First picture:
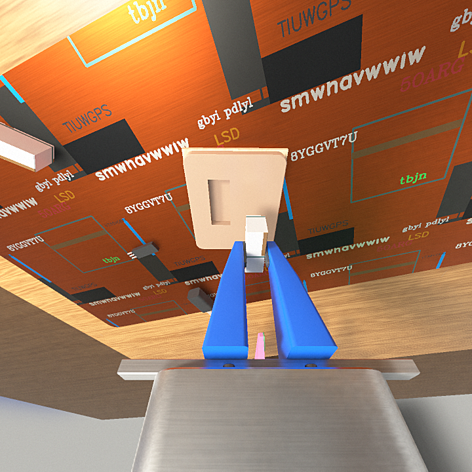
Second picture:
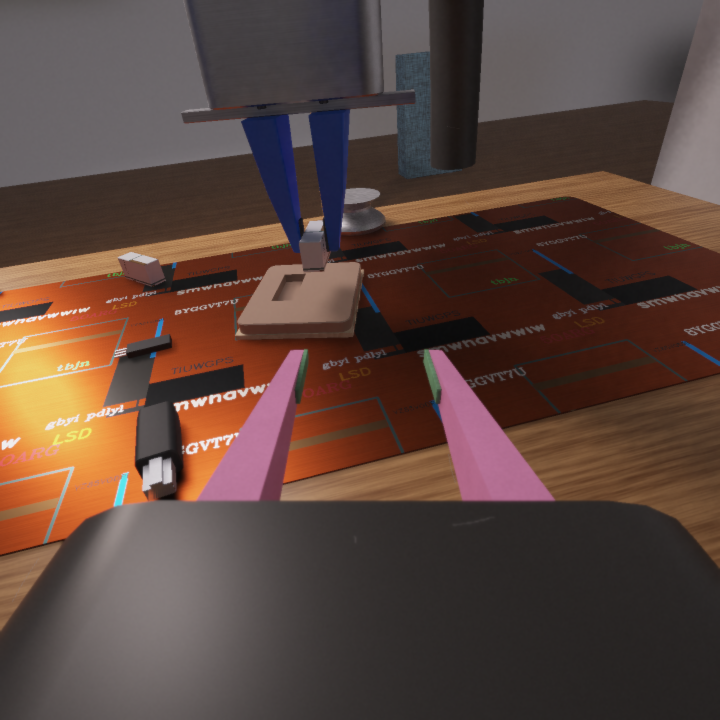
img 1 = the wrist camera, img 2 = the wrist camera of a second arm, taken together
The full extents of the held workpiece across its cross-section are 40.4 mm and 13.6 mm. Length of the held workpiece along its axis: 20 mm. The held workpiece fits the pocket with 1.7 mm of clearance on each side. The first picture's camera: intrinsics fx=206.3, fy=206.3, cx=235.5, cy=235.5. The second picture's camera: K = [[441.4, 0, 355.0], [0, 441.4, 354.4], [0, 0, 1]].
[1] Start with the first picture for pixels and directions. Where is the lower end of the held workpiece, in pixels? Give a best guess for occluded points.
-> (253, 236)
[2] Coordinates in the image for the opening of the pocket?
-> (219, 204)
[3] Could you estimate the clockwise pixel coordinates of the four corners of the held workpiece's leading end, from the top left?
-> (246, 215), (264, 215), (260, 253), (245, 253)
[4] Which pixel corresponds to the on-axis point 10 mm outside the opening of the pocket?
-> (219, 210)
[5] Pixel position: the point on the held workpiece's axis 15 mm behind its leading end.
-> (255, 249)
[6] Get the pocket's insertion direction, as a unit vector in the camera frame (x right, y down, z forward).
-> [0.00, -0.65, 0.76]
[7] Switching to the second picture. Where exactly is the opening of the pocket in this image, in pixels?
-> (289, 286)
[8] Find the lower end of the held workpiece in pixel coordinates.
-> (318, 259)
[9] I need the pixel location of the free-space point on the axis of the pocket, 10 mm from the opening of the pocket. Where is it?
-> (287, 274)
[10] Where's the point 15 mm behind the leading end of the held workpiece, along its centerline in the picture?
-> (315, 238)
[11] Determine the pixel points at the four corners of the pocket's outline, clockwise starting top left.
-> (284, 274), (306, 273), (294, 300), (271, 301)
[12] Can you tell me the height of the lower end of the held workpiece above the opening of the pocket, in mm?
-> 26
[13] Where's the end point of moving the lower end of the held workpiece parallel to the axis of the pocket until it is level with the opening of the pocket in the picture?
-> (323, 293)
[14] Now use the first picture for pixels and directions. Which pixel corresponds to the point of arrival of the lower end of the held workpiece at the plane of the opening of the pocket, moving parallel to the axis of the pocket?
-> (251, 217)
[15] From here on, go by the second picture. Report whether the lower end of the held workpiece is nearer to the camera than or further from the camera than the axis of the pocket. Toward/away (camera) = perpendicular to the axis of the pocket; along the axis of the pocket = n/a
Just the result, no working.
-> nearer
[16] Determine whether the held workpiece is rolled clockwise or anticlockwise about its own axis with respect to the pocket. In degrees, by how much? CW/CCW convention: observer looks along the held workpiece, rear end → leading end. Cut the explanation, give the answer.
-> 0°
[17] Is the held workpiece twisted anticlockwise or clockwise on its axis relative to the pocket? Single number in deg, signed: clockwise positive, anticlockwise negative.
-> 0
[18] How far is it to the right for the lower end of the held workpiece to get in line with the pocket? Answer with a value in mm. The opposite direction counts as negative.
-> -23
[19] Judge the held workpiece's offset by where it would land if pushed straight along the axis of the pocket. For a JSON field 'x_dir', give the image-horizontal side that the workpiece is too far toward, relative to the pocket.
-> right
